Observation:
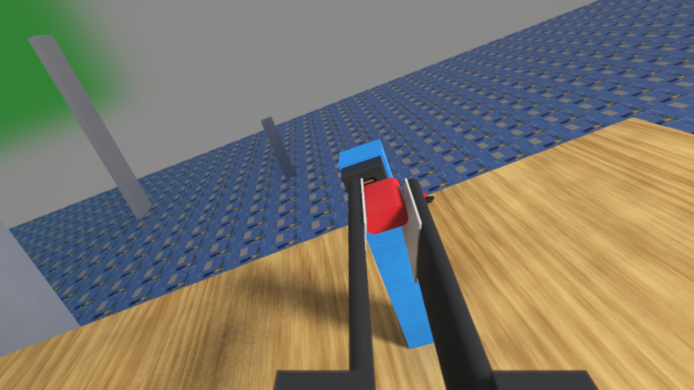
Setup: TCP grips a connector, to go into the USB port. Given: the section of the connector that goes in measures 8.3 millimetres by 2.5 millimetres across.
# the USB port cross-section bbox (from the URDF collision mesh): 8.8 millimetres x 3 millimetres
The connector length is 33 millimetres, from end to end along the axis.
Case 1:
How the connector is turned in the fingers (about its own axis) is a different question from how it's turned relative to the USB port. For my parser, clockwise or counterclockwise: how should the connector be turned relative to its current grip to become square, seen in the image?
clockwise

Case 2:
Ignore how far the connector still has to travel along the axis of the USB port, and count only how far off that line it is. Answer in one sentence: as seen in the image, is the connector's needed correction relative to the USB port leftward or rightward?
Its needed correction is leftward.

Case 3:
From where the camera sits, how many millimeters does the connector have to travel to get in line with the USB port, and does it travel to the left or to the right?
5.3 mm, to the left

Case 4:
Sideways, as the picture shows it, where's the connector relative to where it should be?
Too far right

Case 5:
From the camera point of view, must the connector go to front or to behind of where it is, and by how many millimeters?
To behind, 2.3 mm
